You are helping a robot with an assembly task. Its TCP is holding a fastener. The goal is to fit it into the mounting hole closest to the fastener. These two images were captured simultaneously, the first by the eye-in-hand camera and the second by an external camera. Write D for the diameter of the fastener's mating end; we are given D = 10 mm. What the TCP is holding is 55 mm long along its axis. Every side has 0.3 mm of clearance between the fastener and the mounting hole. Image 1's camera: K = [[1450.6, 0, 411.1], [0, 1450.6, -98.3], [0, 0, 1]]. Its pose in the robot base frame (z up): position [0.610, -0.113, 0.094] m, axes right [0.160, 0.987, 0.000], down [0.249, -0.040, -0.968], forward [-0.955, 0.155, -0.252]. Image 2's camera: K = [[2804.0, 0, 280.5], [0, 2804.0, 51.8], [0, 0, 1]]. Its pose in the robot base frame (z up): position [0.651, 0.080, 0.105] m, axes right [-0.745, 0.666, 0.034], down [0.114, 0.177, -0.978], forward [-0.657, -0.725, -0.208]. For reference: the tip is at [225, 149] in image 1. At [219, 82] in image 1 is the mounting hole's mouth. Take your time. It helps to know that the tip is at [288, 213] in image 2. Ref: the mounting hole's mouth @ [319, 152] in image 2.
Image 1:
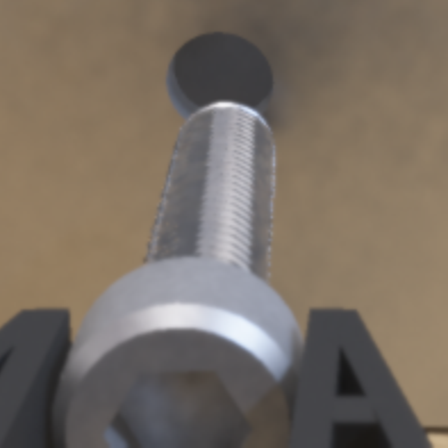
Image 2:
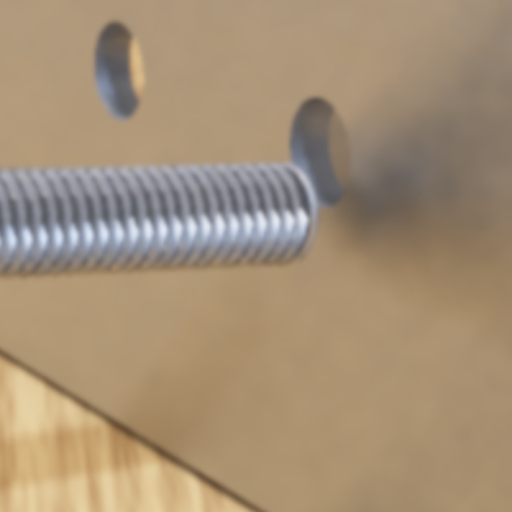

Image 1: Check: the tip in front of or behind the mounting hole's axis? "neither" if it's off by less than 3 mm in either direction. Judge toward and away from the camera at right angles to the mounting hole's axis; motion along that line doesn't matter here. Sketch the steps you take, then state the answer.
Image 1: tip at [225, 149], mounting hole at [219, 82]
Image 2: tip at [288, 213], mounting hole at [319, 152]
Let g be the gap along the axis, d the offset away from image 1's camera, and s the offset to the right in image 1
s ≈ 2.5 mm
In image 1 it looks 5.9 mm out along the axis: 0.39 g + 0.92 d - 0.02 s = 5.9
In image 2 it looks 3.7 mm out along the axis: 0.84 g + 0.31 d - 0.44 s = 3.7
Solving: g = 3.9 mm, d = 4.8 mm
So: Behind

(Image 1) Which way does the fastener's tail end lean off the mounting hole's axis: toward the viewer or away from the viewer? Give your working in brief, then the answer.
If it were straight, the fastener would be seen about 25° from end-on
It's seen about 18° from end-on
Its tail end leans 25 - 18 = 7° toward the viewer, so its tip points away from the viewer
So: Toward
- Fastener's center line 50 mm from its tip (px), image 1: [185, 393]
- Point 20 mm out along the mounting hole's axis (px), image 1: [190, 169]
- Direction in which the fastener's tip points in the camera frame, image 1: [-0.07, -0.14, 0.99]
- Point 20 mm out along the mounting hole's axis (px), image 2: [138, 174]
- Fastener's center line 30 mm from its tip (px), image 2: [21, 222]
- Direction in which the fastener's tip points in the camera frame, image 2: [0.79, 0.01, 0.61]
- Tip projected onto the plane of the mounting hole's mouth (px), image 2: [322, 209]
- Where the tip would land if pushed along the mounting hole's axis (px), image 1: [230, 133]
